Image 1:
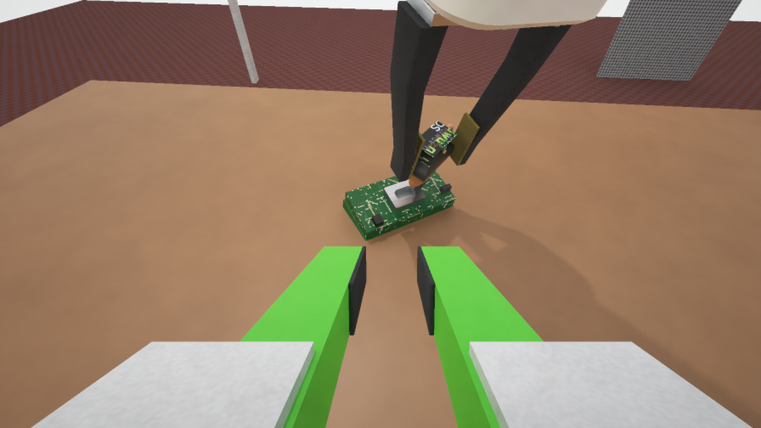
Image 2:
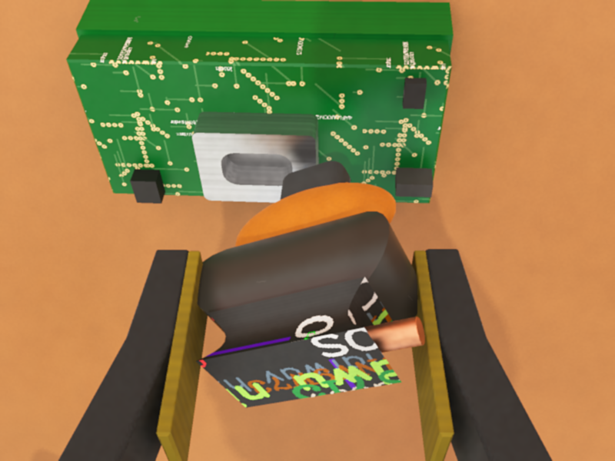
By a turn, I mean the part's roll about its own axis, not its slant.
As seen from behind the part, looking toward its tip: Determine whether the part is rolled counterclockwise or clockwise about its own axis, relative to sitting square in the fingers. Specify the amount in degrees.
24.6° counterclockwise
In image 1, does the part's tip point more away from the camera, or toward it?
away
